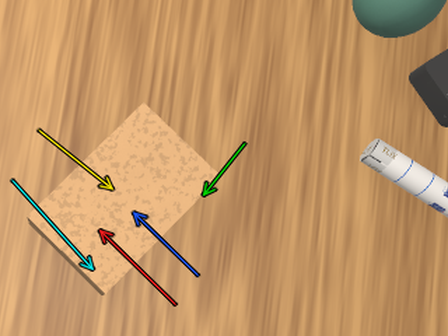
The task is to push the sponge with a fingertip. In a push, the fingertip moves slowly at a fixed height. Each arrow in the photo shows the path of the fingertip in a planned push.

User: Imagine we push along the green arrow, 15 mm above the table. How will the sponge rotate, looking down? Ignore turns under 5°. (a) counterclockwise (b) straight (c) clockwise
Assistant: c
